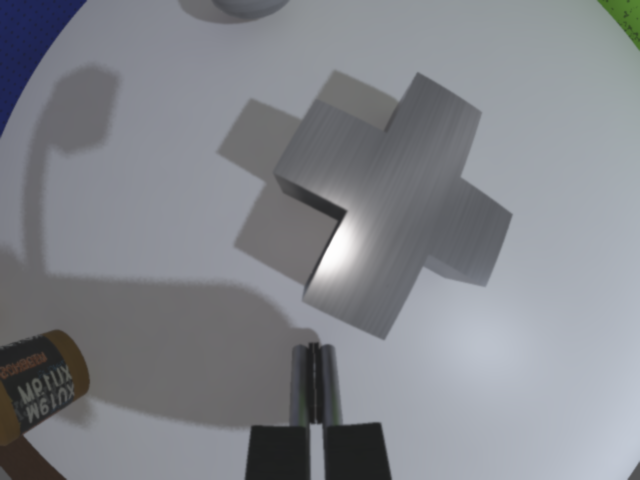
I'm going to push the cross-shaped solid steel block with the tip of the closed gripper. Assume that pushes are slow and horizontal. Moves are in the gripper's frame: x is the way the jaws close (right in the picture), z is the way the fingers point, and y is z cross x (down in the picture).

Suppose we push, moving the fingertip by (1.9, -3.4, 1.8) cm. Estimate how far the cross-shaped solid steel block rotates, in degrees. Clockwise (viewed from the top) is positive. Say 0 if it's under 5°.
0
